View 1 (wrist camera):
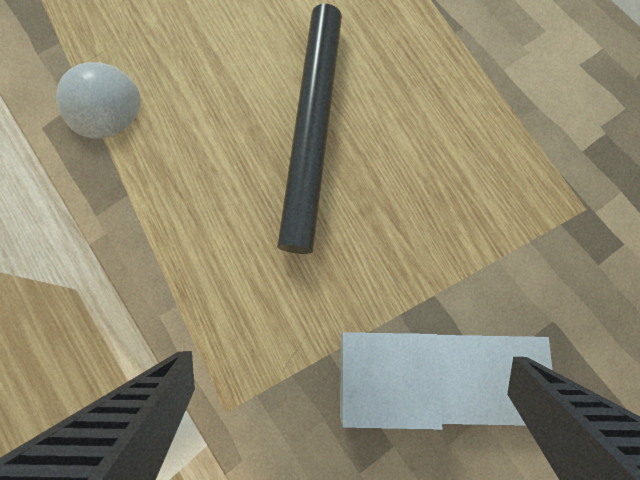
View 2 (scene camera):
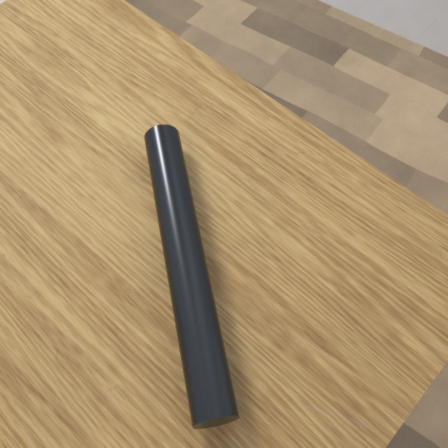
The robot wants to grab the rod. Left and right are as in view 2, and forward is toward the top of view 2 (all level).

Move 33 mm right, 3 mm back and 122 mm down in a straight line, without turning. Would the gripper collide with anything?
No
